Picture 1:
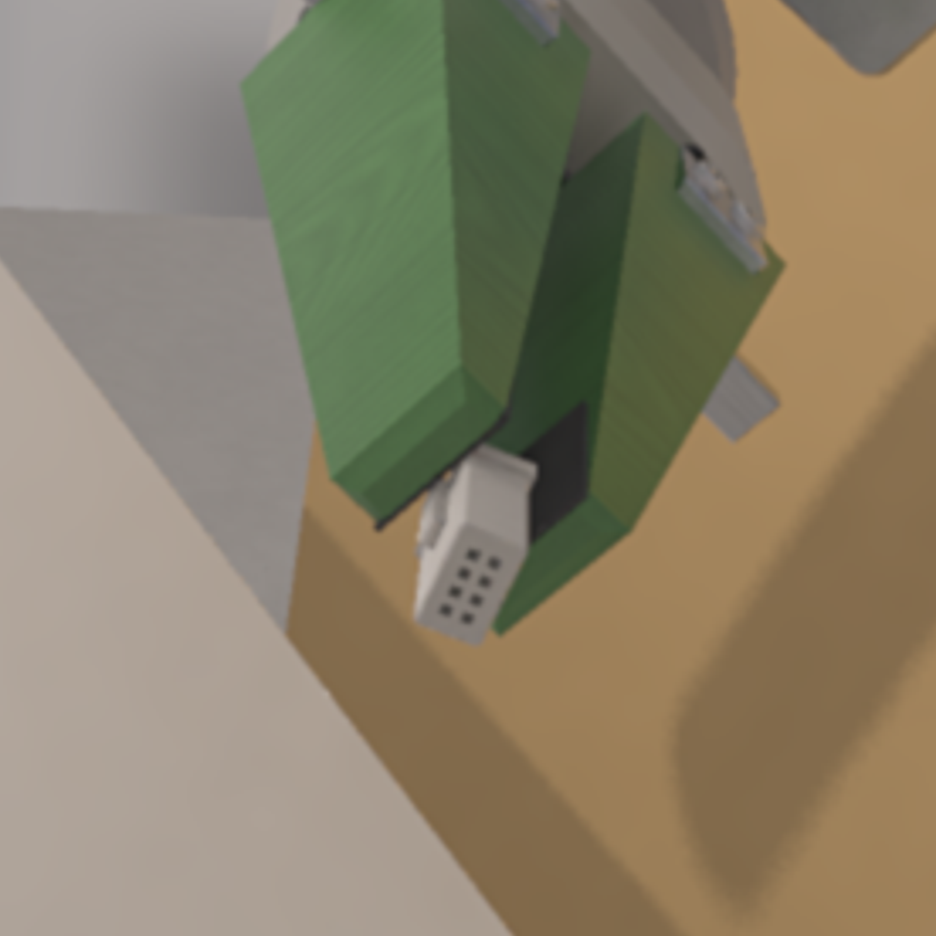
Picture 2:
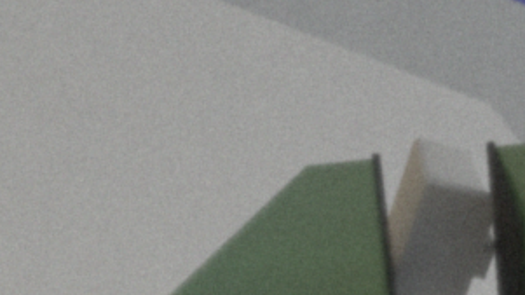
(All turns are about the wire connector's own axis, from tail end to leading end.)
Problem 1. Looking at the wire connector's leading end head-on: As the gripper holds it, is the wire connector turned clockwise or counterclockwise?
Counterclockwise
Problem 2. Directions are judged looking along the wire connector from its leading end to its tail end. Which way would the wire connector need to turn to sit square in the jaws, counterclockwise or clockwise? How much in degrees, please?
23° clockwise
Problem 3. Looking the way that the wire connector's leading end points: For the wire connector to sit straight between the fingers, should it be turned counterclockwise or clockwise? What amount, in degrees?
23° counterclockwise
